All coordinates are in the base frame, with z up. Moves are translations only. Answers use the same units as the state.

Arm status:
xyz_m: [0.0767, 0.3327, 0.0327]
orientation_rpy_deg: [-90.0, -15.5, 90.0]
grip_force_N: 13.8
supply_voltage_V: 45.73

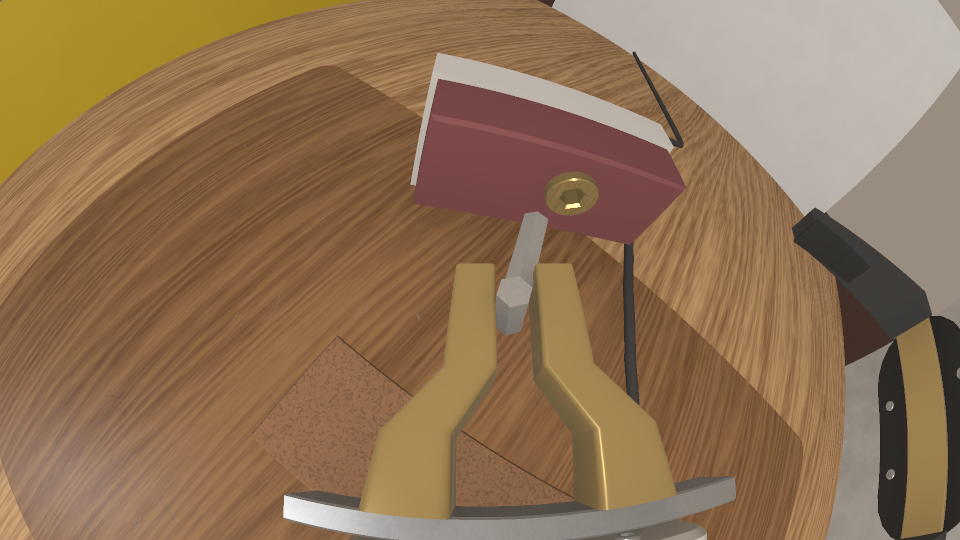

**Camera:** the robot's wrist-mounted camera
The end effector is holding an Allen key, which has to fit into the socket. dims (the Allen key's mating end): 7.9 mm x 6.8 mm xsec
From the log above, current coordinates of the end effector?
[0.0767, 0.3327, 0.0327]

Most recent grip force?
13.8 N

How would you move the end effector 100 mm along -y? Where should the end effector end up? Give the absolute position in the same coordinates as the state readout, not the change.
[0.0767, 0.2327, 0.0327]
